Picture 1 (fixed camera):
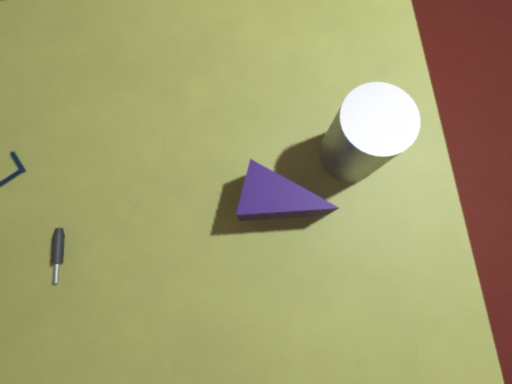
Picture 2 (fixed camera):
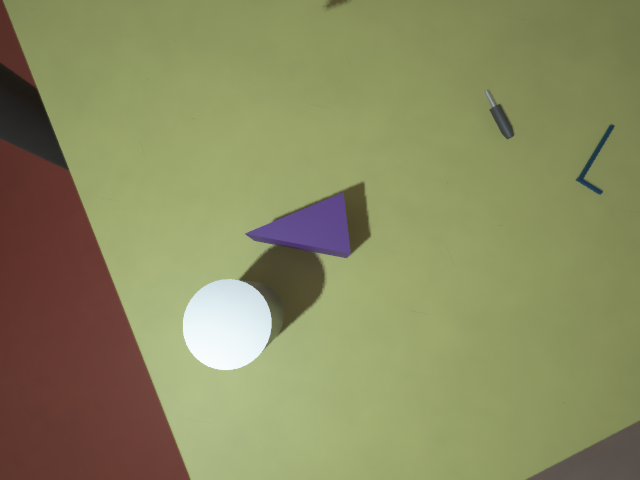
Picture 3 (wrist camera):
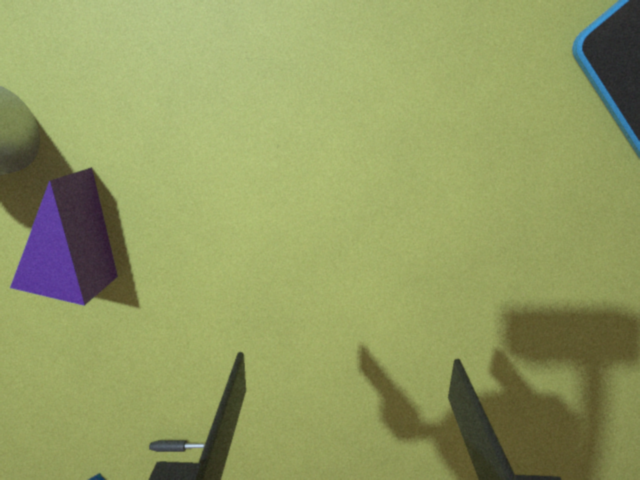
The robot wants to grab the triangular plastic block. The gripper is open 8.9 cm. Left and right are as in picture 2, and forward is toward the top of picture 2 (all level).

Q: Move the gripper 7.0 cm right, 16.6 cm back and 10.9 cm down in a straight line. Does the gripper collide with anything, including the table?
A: Yes
